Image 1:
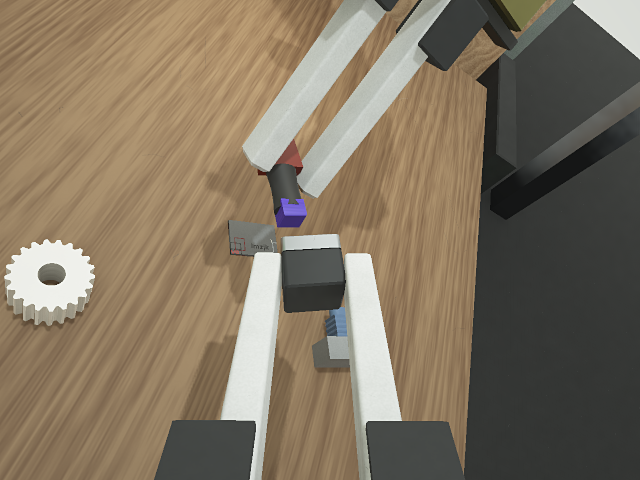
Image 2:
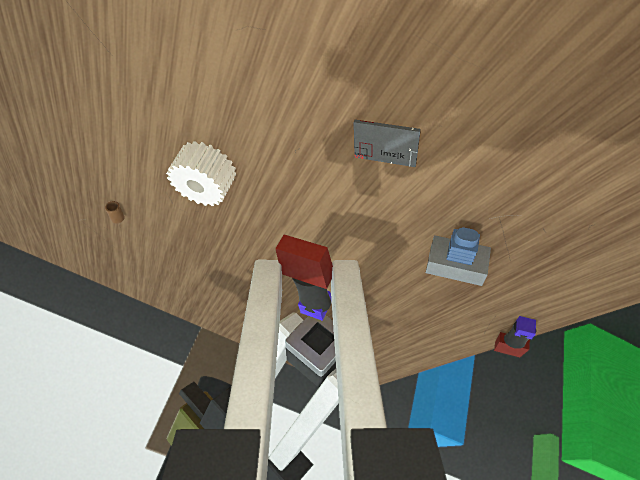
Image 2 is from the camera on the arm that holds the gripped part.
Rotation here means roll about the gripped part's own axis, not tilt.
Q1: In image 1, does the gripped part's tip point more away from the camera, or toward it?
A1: toward
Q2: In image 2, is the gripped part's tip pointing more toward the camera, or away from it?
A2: away
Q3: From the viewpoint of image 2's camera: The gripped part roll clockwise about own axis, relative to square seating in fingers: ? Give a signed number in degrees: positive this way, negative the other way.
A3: +25
